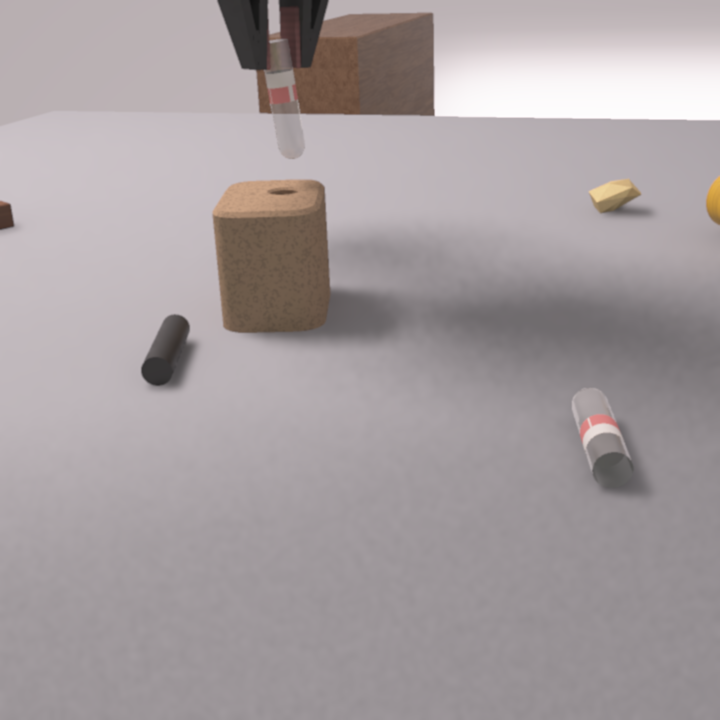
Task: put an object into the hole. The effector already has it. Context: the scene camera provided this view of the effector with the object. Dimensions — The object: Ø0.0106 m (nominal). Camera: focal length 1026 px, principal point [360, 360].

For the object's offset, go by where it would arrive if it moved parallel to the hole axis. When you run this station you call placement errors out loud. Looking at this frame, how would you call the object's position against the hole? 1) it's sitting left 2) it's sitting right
2
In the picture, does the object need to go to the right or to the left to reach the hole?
It needs to go to the left.
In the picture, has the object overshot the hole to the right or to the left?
It has overshot to the right.
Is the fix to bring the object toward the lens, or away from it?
Toward the lens, 10 mm.
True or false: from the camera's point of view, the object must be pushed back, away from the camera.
False
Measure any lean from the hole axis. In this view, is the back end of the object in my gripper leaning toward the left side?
Yes
